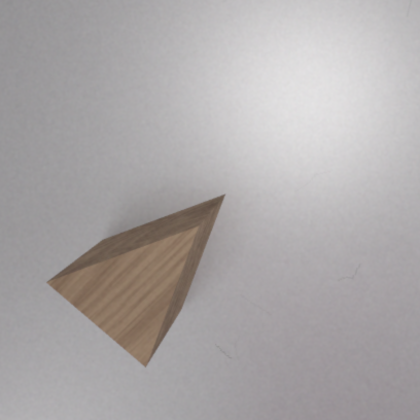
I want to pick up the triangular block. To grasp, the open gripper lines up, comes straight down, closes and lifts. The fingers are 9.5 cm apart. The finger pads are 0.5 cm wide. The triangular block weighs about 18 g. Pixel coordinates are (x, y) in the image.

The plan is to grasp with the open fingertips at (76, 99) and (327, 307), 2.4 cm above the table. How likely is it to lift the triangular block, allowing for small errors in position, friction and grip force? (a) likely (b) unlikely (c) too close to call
c
